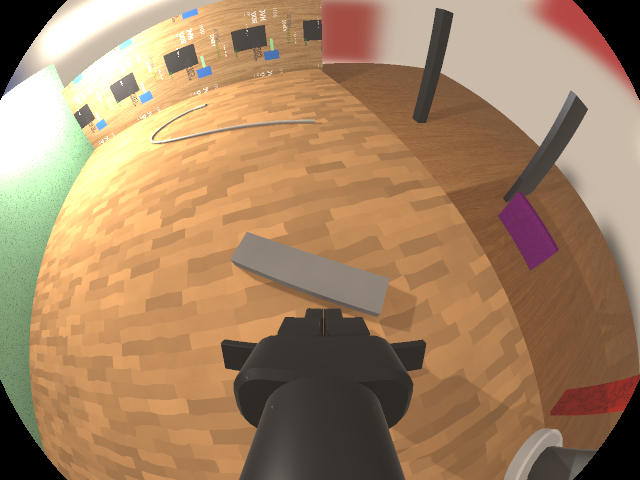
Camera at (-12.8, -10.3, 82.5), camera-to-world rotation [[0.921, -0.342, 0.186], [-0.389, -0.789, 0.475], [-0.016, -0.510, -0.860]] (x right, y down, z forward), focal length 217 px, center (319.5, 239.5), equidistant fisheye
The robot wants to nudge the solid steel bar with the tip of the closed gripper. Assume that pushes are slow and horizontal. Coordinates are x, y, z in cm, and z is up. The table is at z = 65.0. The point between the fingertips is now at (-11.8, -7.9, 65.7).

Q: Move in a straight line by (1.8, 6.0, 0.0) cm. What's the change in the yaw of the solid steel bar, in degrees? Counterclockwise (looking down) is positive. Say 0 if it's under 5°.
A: 20

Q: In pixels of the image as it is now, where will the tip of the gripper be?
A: (314, 251)

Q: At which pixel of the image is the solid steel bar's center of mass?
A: (306, 272)
